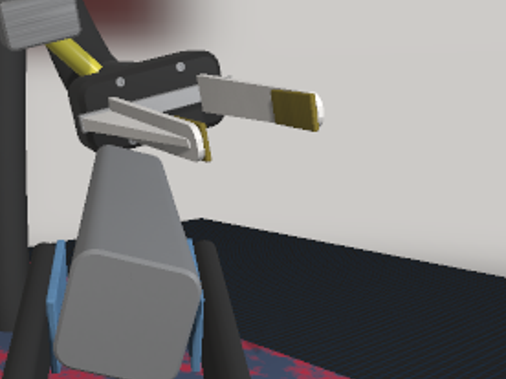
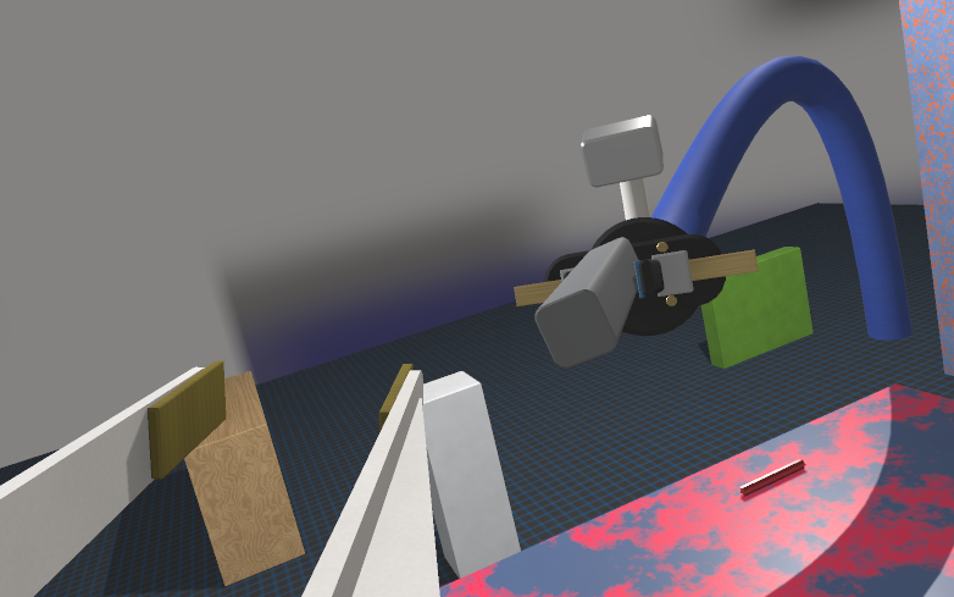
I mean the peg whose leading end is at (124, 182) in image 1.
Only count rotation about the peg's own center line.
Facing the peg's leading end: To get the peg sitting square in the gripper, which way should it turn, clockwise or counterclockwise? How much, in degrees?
Clockwise, 14.2°
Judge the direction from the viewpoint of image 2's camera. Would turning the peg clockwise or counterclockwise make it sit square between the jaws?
Clockwise
